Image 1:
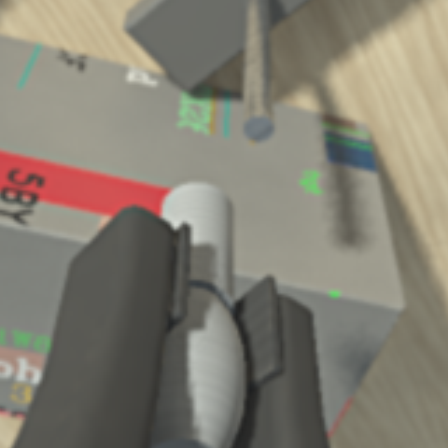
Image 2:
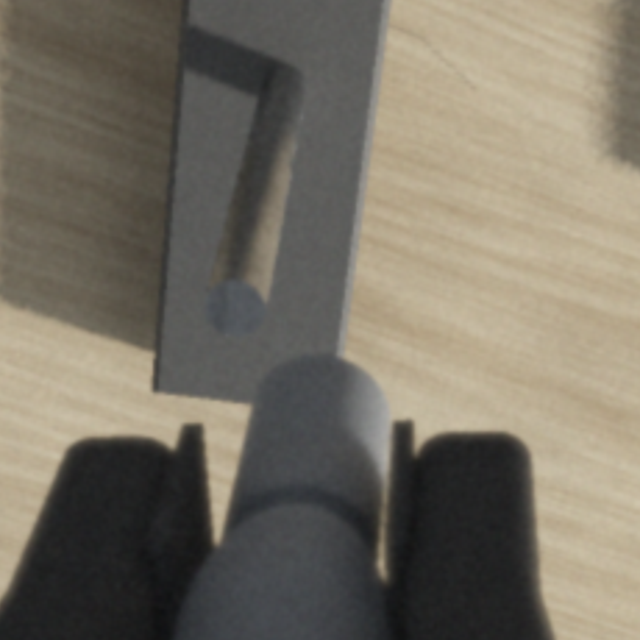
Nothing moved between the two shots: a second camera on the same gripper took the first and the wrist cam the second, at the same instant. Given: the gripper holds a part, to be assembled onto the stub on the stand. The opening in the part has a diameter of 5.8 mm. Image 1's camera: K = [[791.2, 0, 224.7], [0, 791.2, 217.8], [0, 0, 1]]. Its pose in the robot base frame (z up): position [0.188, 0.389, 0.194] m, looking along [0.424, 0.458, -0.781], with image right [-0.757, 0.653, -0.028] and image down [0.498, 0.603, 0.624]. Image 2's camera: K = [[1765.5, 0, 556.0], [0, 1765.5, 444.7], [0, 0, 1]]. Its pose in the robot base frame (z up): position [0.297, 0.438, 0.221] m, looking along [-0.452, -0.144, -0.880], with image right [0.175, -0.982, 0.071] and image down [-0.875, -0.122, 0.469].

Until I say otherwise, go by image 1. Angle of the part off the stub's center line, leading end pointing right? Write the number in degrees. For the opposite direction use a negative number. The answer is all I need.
-1

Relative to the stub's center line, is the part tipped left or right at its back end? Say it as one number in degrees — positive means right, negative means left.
1

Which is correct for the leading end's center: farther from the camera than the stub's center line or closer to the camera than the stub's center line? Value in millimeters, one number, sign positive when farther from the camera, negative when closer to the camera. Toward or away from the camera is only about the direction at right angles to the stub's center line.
-3

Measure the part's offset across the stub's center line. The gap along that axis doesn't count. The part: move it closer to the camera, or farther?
Farther

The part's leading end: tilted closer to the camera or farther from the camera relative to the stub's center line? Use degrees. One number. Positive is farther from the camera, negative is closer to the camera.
-1

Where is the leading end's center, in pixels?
(198, 210)

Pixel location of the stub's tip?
(258, 129)

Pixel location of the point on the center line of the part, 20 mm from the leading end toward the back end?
(192, 313)

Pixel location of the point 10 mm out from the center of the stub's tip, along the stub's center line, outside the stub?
(259, 162)

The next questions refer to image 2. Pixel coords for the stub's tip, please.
(234, 308)

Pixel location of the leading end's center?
(321, 415)

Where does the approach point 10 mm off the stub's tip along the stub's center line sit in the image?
(223, 357)

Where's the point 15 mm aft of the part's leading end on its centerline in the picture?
(304, 519)

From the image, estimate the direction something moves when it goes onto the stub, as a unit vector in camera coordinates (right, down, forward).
[-0.07, -0.47, 0.88]

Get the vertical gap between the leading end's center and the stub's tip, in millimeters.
27

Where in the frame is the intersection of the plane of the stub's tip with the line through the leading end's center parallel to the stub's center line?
(335, 273)

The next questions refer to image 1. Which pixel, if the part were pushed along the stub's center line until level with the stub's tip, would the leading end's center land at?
(206, 111)

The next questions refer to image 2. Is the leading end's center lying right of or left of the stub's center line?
Right

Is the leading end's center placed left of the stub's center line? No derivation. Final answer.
No
